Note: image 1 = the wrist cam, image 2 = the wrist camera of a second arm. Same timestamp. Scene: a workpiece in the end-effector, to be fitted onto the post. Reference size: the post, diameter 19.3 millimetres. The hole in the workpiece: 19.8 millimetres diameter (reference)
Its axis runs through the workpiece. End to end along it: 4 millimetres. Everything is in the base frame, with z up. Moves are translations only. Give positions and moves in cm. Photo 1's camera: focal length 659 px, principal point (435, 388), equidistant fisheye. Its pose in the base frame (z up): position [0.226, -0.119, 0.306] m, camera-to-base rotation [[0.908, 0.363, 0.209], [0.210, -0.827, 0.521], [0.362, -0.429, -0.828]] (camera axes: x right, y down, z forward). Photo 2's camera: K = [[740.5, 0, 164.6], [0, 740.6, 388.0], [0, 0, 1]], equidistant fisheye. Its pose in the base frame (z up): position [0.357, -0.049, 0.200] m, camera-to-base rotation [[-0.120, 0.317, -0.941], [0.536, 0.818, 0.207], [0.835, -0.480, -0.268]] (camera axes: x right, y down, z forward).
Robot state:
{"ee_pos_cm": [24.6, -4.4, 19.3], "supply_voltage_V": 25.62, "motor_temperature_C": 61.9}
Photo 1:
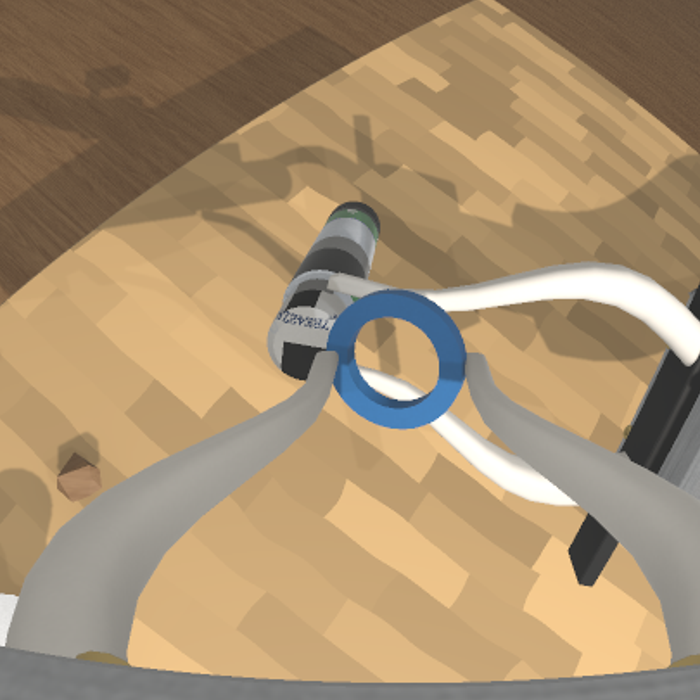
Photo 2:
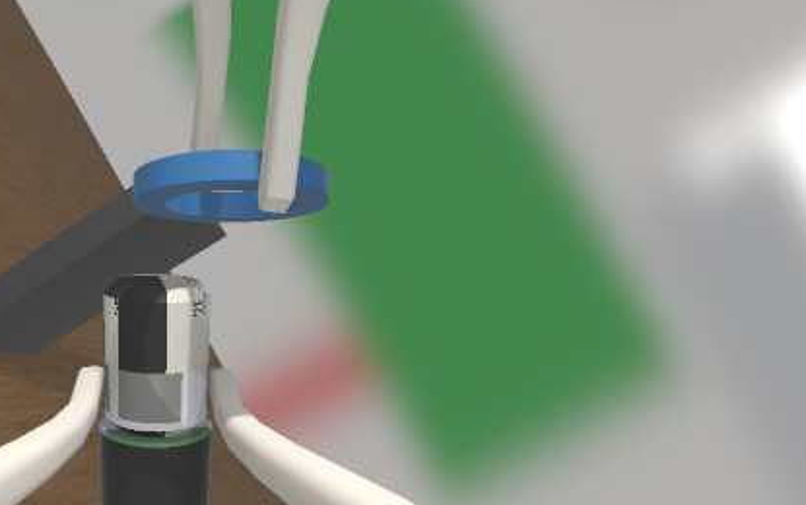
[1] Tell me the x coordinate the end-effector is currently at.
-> 24.6

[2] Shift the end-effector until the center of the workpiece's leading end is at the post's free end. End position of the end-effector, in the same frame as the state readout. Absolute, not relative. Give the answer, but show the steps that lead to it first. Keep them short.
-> Now at [24.6, -4.4, 19.3]
Move by [-1.9, 0.6, -2.0]
x: 24.6 - 1.9 = 22.7
y: -4.4 + 0.6 = -3.8
z: 19.3 - 2.0 = 17.3
=> [22.7, -3.8, 17.3]
